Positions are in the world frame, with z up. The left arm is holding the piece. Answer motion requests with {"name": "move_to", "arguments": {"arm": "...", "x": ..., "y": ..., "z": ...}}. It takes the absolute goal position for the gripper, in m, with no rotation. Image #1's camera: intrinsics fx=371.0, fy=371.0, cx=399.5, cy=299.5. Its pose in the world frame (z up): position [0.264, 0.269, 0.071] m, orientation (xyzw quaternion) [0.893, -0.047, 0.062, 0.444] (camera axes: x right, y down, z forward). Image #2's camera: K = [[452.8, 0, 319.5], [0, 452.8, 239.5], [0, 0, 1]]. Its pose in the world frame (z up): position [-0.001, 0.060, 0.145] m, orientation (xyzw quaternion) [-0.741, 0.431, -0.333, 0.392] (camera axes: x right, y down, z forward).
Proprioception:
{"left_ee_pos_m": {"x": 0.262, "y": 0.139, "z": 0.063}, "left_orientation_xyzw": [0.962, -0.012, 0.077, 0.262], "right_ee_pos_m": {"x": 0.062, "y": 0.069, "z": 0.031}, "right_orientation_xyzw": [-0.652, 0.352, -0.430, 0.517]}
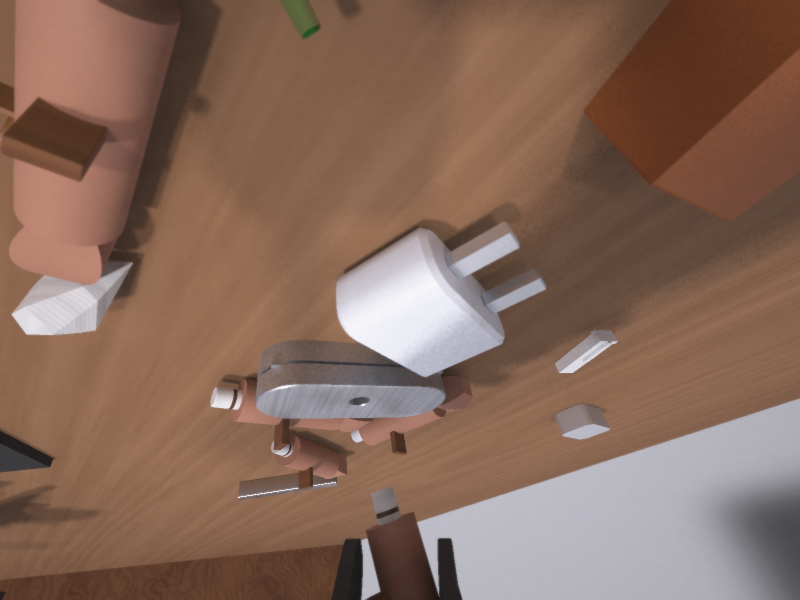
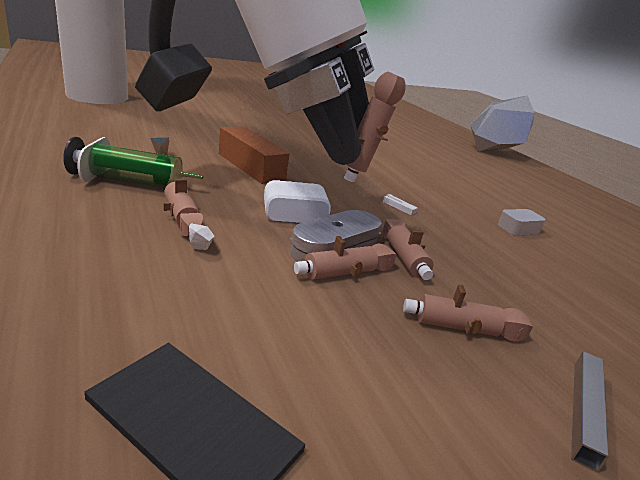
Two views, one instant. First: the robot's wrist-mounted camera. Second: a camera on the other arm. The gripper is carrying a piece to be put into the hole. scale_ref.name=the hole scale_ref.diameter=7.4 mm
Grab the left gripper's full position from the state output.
{"x": 0.262, "y": 0.139, "z": 0.063}
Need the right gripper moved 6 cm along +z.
{"name": "move_to", "arguments": {"arm": "right", "x": 0.062, "y": 0.069, "z": 0.091}}
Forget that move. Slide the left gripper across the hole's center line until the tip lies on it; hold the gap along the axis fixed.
{"name": "move_to", "arguments": {"arm": "left", "x": 0.258, "y": 0.139, "z": 0.063}}
